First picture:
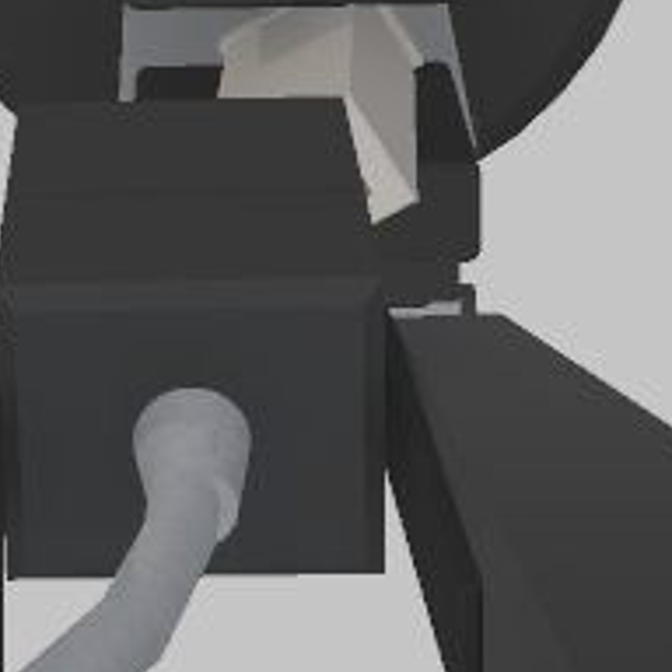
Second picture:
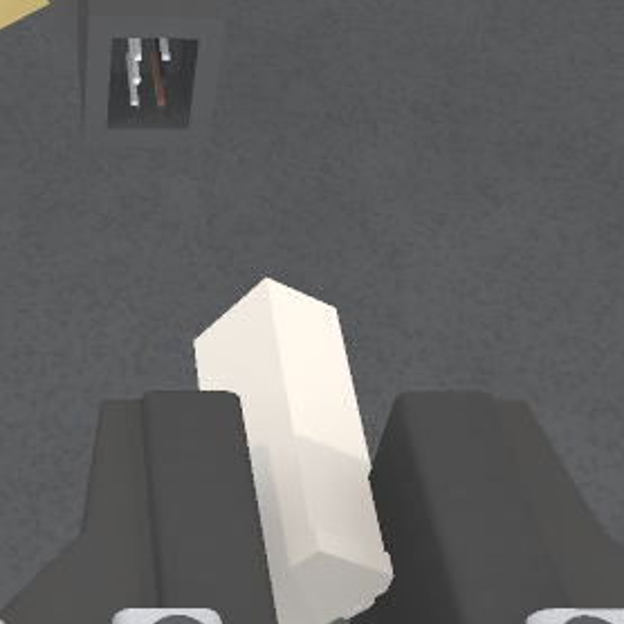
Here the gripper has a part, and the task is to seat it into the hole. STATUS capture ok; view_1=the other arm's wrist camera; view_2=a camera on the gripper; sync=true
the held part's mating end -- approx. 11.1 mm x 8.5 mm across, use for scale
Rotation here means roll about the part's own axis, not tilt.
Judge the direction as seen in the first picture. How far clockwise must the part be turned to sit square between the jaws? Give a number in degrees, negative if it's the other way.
31
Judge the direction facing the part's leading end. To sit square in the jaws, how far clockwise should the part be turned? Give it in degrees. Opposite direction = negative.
31
